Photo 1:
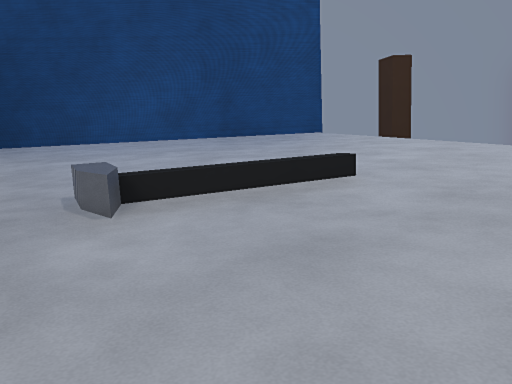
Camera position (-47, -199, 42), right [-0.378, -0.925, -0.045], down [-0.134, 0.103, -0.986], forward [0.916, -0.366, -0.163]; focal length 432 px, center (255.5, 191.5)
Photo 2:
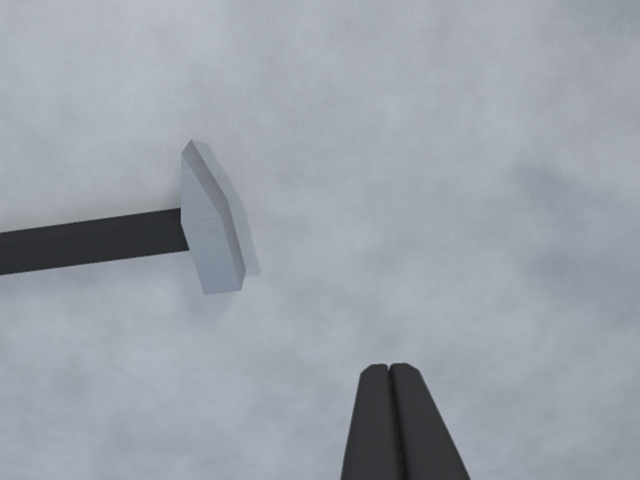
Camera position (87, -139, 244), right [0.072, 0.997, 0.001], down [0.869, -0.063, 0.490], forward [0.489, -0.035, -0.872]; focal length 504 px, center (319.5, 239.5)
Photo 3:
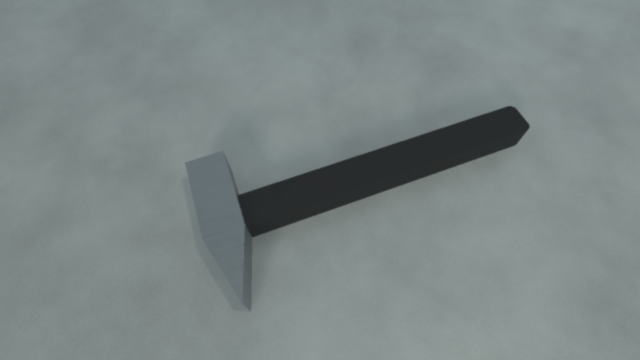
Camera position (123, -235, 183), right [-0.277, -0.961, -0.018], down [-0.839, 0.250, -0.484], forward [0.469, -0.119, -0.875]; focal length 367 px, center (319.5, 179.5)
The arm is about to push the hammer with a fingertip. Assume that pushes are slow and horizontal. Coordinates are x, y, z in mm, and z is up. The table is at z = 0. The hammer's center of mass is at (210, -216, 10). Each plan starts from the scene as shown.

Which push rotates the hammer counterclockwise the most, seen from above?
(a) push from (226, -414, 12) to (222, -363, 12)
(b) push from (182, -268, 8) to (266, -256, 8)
(b)

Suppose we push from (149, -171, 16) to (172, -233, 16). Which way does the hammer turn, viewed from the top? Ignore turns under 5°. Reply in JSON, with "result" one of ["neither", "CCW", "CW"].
{"result": "CCW"}

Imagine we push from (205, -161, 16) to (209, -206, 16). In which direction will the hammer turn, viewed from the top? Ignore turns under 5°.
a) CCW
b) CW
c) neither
c
